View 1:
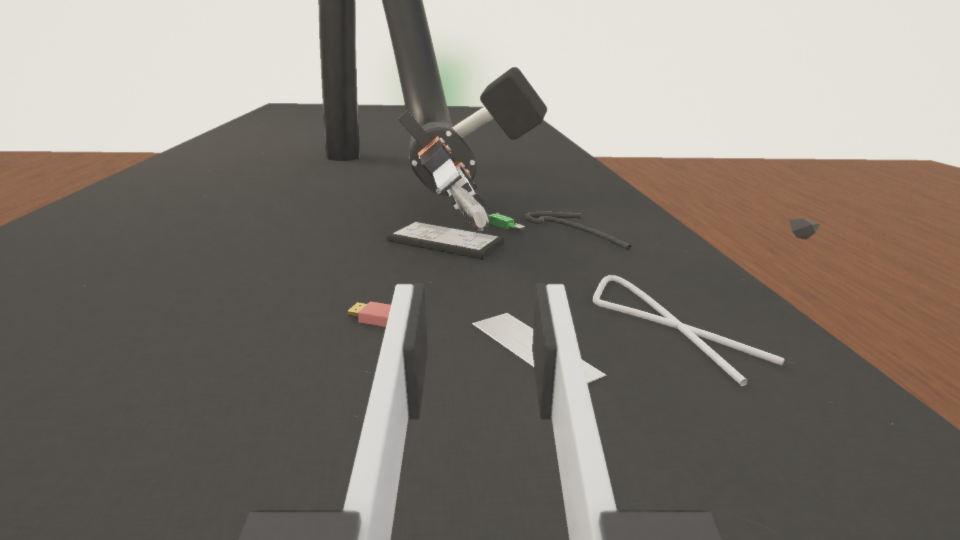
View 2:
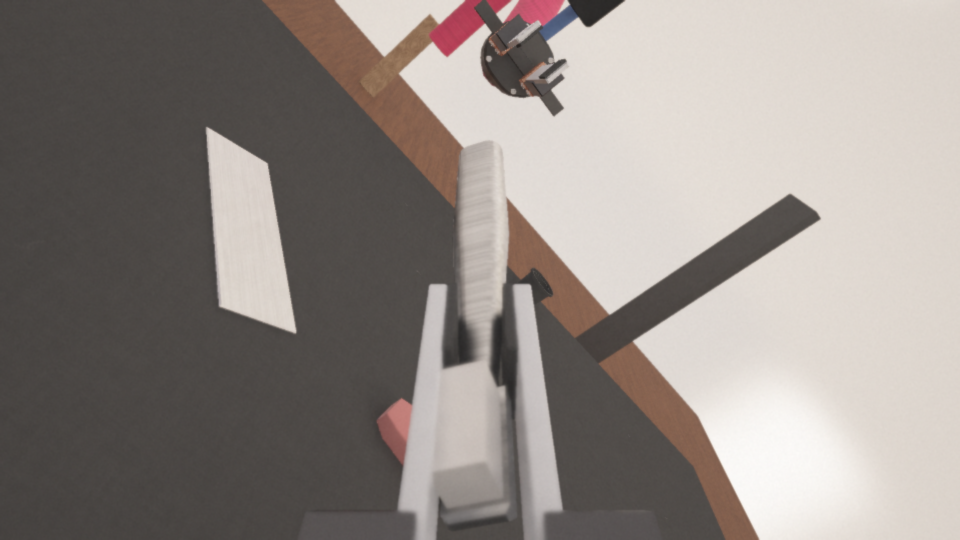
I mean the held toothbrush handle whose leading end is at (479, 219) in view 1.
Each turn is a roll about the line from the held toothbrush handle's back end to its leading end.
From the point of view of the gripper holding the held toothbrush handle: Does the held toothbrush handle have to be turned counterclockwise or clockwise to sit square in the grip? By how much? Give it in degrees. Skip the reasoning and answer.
clockwise, 18°
